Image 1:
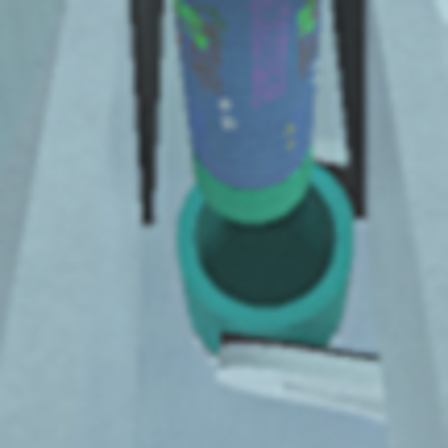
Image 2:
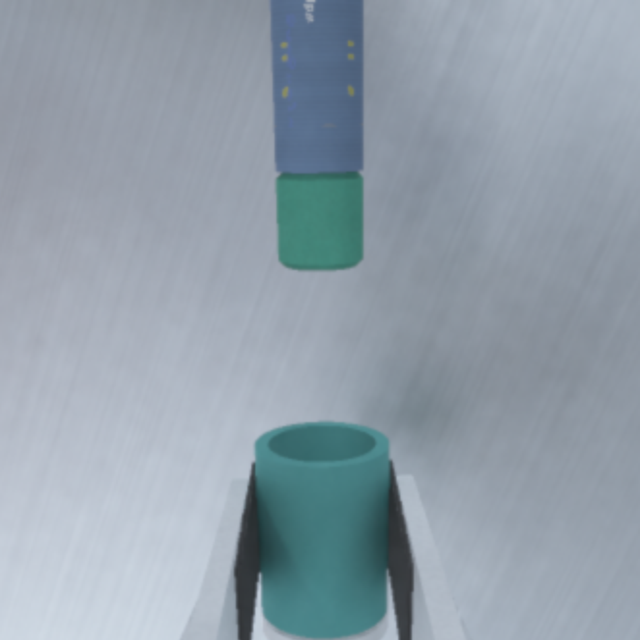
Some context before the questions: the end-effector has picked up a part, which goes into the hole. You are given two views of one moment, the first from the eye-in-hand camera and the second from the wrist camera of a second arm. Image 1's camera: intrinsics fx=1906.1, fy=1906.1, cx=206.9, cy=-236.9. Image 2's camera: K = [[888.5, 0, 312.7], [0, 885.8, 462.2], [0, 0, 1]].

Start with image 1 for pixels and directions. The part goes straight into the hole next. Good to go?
Yes. It's lined up and straight, so slide it straight in.
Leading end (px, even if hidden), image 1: (252, 165)
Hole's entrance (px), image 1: (265, 236)
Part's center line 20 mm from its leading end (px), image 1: (250, 106)
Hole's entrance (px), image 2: (321, 442)
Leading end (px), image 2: (320, 265)
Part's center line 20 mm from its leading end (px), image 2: (318, 121)
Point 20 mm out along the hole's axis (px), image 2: (319, 317)
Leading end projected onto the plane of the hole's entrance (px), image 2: (323, 439)
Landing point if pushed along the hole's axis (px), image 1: (254, 232)
